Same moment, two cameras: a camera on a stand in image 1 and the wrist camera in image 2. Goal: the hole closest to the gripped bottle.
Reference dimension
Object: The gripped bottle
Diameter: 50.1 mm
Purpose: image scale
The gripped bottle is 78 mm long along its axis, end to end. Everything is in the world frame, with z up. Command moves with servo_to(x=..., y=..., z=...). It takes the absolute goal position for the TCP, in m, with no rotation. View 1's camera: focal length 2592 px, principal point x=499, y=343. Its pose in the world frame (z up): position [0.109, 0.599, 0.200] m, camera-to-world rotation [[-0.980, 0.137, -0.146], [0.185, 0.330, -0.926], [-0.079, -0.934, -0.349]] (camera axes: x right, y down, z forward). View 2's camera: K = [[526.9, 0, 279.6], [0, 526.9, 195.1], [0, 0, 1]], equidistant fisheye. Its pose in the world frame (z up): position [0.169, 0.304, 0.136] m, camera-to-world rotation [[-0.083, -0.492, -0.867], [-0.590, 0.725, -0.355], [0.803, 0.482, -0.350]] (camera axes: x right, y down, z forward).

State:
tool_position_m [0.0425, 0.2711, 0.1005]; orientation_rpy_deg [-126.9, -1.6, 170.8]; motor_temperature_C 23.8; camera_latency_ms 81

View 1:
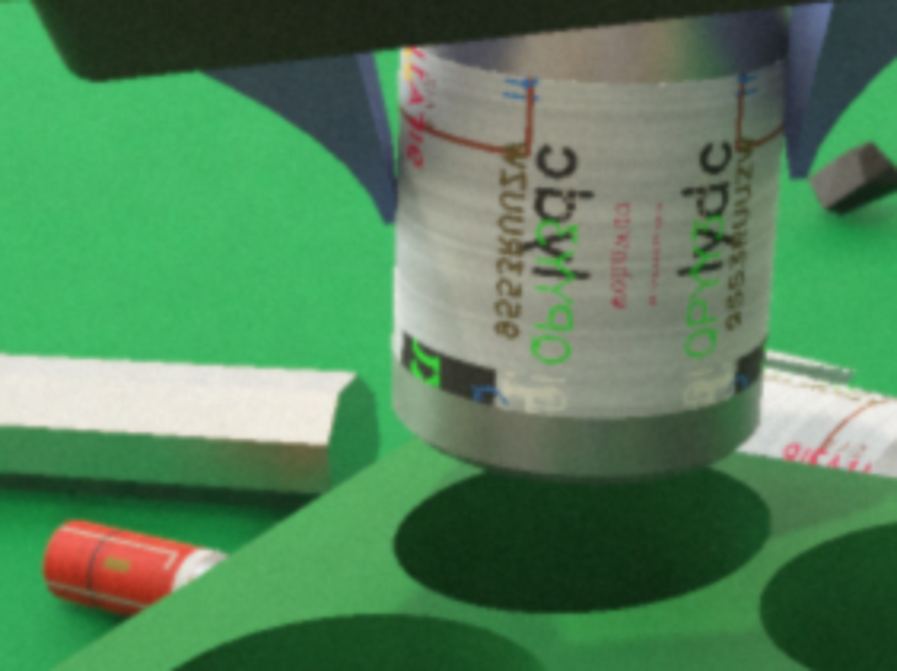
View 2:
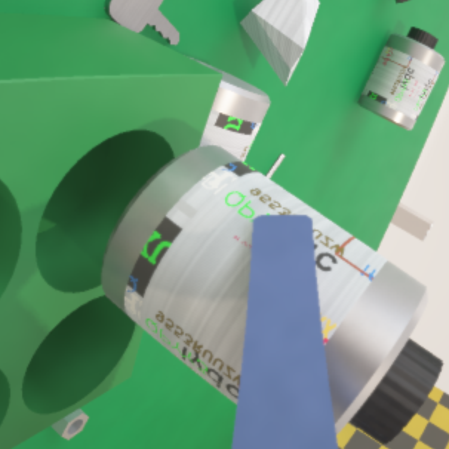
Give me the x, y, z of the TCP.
[0.0425, 0.2711, 0.1005]
